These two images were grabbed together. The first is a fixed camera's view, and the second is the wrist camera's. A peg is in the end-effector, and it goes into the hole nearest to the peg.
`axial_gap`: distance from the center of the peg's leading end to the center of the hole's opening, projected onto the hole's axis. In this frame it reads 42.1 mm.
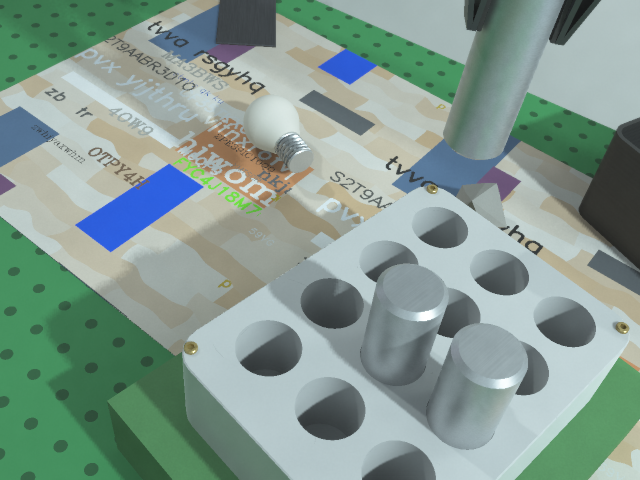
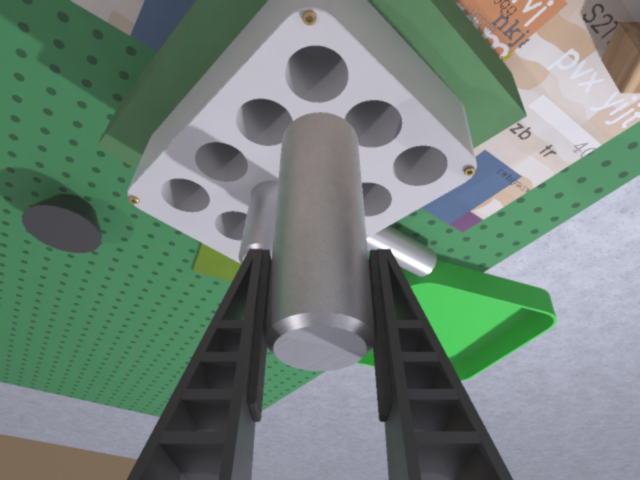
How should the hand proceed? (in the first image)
Tilt the peg's tail end 2° left and 3° towards the camera, pivoting on its tip. Move the peg 2.4 mm left and 4.8 mm towards the camera. Then guide it straight in.
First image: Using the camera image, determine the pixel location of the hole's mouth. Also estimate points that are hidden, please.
(439,227)
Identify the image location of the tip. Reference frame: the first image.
(472,143)
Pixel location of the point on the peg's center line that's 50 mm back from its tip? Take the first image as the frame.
(515,24)
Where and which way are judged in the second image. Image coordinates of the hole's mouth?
(316,75)
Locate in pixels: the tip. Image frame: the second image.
(319,141)
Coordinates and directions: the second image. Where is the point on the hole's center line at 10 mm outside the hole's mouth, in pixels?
(315,91)
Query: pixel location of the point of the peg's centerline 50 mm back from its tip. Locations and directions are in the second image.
(319,270)
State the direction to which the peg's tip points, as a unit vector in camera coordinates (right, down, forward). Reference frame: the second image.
[0.00, -0.75, 0.66]
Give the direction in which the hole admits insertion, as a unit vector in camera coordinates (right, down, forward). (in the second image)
[0.06, -0.78, 0.62]
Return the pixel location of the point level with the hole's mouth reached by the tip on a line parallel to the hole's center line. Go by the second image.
(326,66)
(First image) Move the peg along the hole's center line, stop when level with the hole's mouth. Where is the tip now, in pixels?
(447,221)
